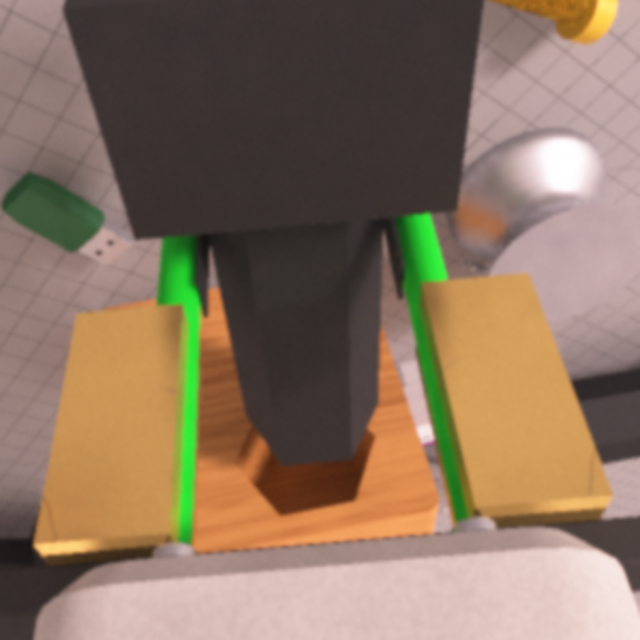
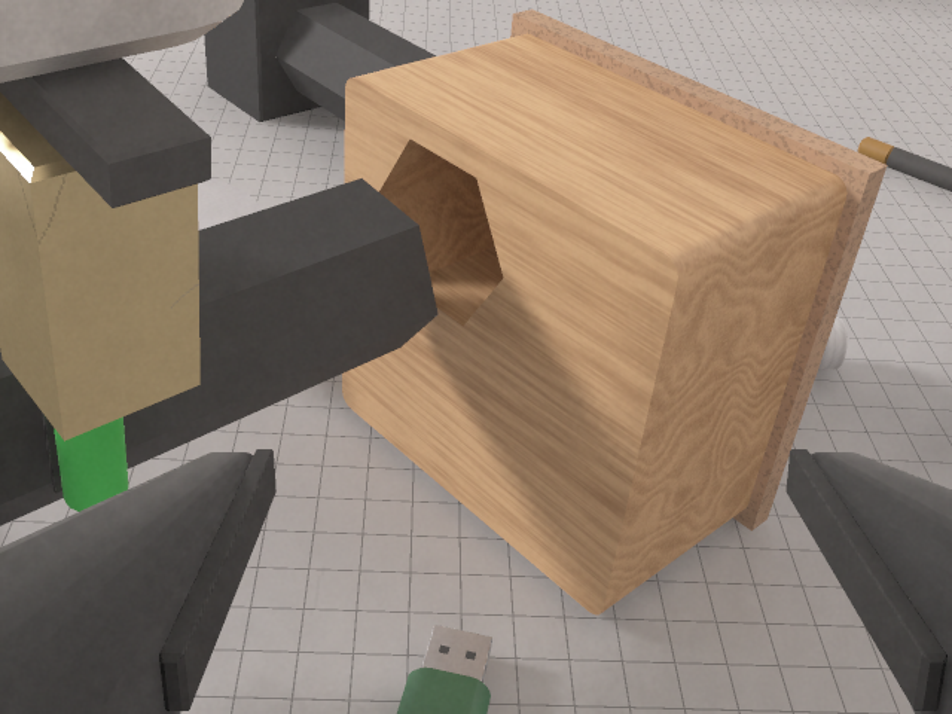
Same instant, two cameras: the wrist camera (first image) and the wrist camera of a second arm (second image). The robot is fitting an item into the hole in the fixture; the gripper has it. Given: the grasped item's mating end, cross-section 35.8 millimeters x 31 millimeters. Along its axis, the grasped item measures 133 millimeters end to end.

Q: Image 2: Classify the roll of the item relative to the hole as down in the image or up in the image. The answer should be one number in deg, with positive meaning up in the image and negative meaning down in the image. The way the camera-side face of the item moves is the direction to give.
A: -7

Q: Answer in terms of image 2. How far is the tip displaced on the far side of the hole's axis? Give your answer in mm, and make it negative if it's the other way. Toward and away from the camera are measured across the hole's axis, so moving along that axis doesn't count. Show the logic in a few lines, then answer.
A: Image 2: tip at (381, 265), hole at (437, 234)
Image 1: tip at (312, 409), hole at (305, 449)
Let g be the gap along the axis, d the offset away from image 2's camera, and s the offset downward in image 2
s ≈ 1.8 mm
In image 2 it looks 12.6 mm out along the axis: 0.81 g + 0.58 d = 12.6
In image 1 it looks 2.9 mm across the axis (right is positive): 0.72 d - 0.69 s = 2.9
Solving: g = 11.4 mm, d = 5.8 mm
Answer: 5.8
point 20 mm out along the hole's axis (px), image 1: (301, 410)
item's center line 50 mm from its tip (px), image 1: (301, 287)
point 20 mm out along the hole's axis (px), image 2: (358, 264)
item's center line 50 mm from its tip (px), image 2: (155, 352)
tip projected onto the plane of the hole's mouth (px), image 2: (425, 248)
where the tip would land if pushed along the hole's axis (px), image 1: (313, 431)
